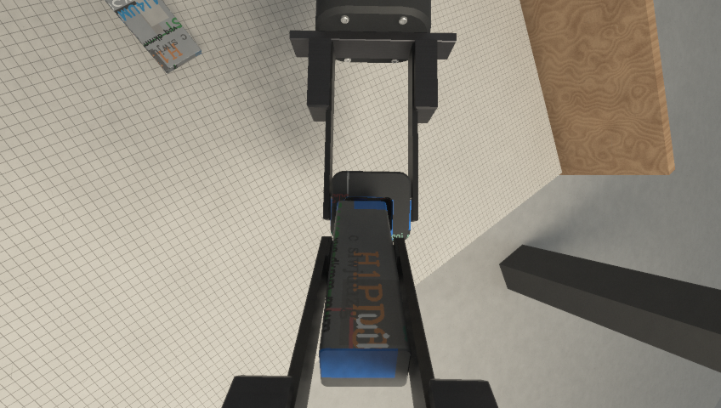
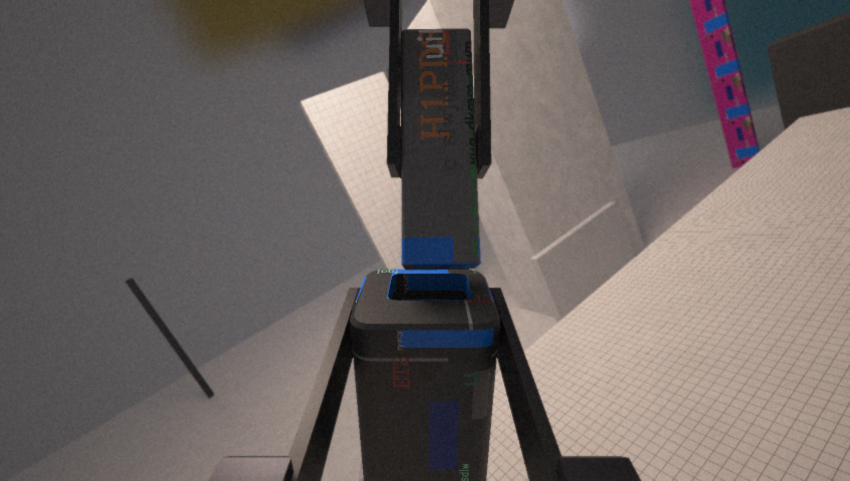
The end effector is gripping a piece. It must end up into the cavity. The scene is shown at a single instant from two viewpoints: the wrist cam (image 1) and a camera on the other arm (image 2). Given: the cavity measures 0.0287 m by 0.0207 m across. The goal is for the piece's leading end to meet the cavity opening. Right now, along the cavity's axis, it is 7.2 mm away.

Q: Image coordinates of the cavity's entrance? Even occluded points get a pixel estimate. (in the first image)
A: (367, 214)
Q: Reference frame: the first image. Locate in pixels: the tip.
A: (361, 215)
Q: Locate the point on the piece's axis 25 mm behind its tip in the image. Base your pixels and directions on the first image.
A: (361, 242)
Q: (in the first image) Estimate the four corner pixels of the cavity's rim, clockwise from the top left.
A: (343, 196), (392, 197), (392, 232), (342, 232)
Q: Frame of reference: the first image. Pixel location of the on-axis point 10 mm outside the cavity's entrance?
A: (368, 214)
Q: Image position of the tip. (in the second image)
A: (440, 267)
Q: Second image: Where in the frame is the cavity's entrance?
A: (429, 285)
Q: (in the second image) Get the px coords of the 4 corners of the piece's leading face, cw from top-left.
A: (402, 265), (480, 264), (473, 269), (405, 270)
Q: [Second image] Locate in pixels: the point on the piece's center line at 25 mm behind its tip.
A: (438, 199)
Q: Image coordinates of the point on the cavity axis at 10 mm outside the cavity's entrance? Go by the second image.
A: (429, 260)
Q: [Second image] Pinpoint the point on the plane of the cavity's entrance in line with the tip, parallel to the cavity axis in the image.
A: (440, 285)
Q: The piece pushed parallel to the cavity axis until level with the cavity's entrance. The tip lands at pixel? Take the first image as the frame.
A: (361, 215)
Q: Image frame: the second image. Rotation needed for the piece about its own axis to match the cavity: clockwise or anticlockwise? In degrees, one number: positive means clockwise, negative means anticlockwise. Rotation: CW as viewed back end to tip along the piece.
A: 0
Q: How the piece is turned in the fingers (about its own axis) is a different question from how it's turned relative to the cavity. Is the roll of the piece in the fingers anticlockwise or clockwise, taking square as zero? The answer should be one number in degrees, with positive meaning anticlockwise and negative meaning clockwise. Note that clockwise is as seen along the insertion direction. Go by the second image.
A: -1
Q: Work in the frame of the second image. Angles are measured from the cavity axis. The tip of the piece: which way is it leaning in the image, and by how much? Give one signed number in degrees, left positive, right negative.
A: -2°
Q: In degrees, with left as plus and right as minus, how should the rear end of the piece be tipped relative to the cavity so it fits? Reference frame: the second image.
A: -2°
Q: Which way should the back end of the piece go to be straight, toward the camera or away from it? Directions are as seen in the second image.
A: Toward the camera, by 30°.
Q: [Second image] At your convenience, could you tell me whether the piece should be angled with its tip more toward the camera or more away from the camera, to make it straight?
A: Away
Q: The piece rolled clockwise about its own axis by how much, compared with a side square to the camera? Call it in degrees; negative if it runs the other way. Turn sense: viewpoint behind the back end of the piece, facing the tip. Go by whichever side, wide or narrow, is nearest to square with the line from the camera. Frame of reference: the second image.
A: -2
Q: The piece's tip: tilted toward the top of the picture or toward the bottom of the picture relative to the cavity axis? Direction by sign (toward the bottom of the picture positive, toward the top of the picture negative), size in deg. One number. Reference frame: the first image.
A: -30
